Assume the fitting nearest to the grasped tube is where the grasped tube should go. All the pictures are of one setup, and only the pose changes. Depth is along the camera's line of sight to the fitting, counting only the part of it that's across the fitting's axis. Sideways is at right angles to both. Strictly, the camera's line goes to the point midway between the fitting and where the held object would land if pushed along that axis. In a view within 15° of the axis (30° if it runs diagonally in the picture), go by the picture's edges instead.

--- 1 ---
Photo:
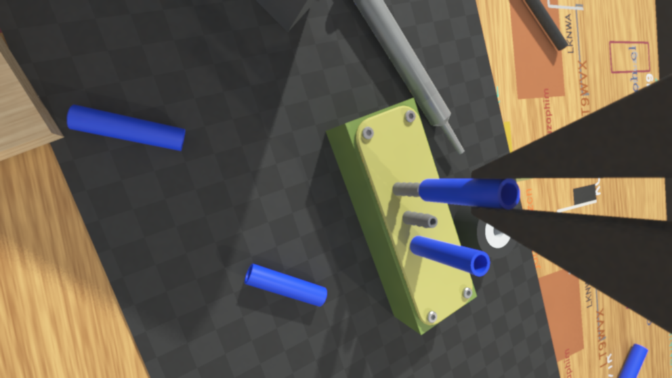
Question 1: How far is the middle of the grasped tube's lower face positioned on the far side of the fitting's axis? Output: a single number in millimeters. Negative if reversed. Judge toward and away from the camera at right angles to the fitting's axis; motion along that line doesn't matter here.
0

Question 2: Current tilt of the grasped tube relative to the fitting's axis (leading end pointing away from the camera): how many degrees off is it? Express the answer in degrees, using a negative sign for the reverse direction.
0.0
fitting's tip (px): (422, 190)

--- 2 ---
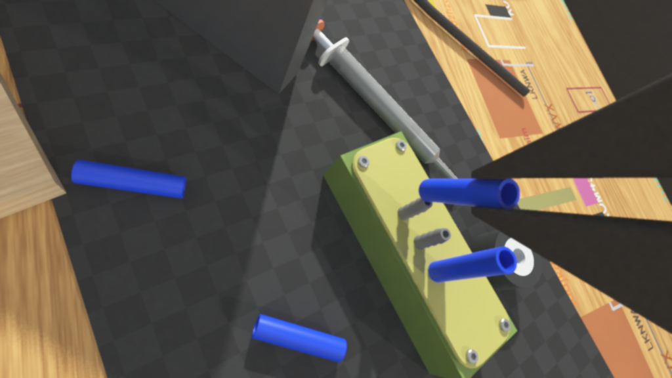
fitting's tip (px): (427, 202)
